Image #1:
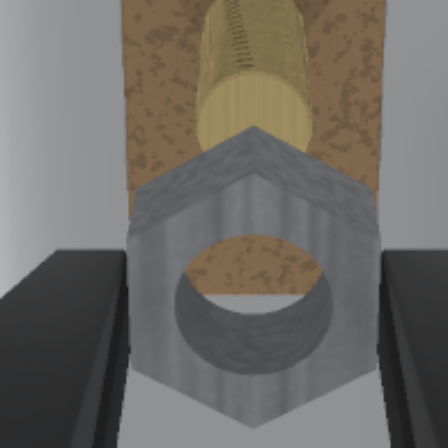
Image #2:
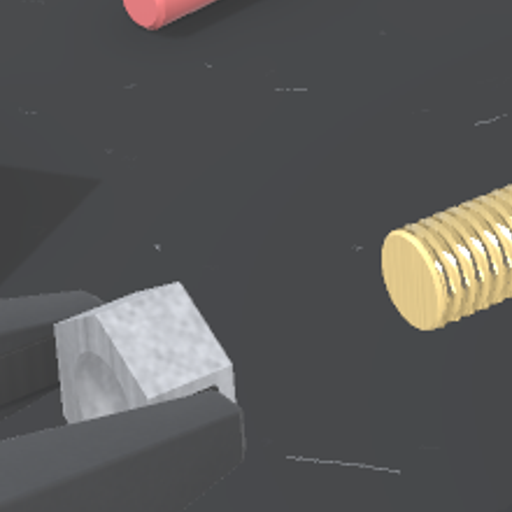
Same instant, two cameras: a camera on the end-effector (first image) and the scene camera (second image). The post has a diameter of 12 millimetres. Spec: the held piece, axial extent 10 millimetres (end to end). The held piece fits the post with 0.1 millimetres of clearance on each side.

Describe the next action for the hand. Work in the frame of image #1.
It's lined up and straight, so slide it straight on.
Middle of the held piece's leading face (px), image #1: (253,248)
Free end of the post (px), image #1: (253,126)
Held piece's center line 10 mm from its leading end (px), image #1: (253,305)
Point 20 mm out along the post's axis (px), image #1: (253,209)
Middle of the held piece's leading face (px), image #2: (189,372)
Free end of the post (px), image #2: (409,282)
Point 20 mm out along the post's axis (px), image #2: (254,345)
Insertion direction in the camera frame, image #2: [0.78, -0.25, 0.57]
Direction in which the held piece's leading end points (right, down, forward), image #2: [0.78, -0.25, 0.57]
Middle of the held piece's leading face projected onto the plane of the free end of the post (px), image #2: (409,282)
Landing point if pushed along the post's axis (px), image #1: (253,126)
